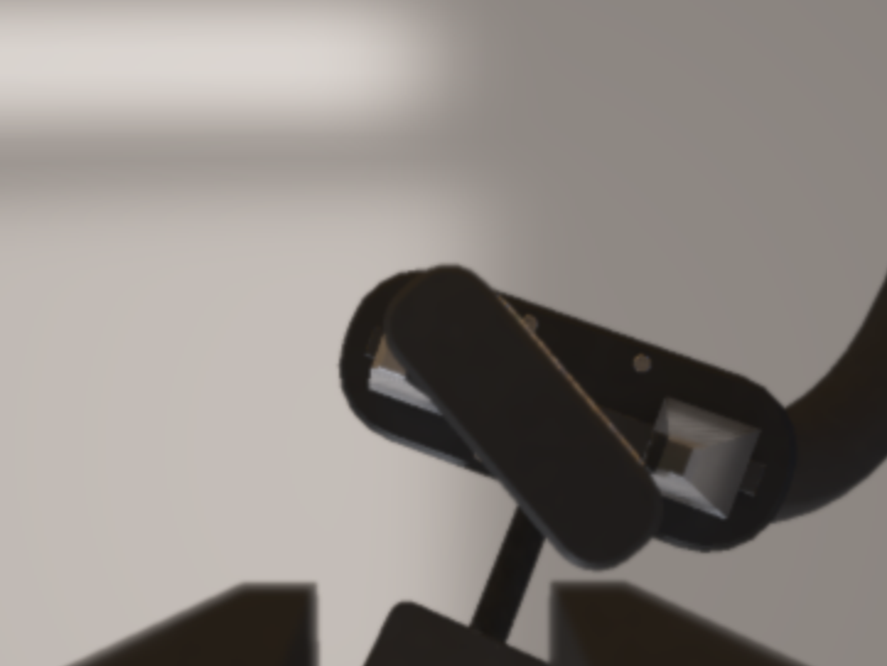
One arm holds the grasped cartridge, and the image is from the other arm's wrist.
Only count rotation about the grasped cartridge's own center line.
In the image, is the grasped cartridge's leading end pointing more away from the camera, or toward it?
toward

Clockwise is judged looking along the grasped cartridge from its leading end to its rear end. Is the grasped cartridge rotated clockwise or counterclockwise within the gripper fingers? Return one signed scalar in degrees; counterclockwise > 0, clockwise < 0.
-29.8
